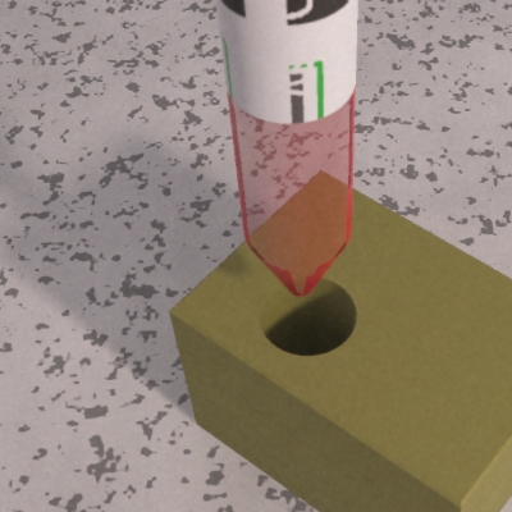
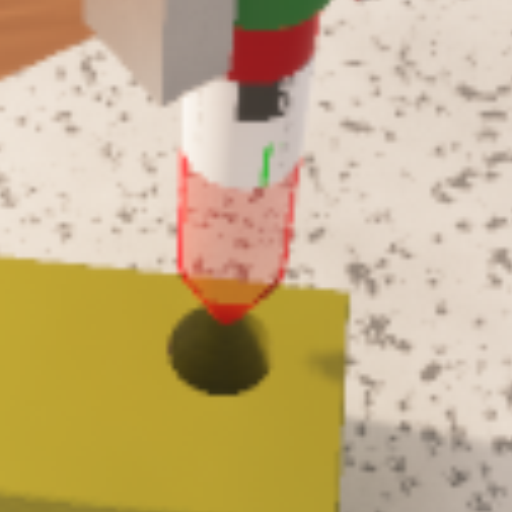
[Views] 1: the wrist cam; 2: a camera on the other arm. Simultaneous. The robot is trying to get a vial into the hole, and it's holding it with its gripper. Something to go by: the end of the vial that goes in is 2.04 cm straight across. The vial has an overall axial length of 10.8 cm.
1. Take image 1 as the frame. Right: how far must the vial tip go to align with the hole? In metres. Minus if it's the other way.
0.0013
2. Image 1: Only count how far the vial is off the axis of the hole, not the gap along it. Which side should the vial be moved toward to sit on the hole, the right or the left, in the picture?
right
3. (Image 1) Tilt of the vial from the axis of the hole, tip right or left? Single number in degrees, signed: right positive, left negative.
0
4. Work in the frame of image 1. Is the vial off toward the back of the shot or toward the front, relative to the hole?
Toward the front
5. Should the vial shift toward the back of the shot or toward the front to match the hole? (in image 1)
Toward the back
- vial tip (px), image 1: (300, 286)
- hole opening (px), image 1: (308, 315)
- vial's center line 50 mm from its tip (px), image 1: (291, 96)
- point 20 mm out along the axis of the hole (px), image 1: (305, 255)
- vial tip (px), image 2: (226, 312)
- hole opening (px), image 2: (221, 349)
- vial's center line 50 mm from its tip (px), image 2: (241, 153)
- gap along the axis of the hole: 0.0113 m
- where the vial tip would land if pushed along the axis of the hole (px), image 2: (224, 343)
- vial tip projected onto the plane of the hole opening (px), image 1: (302, 318)
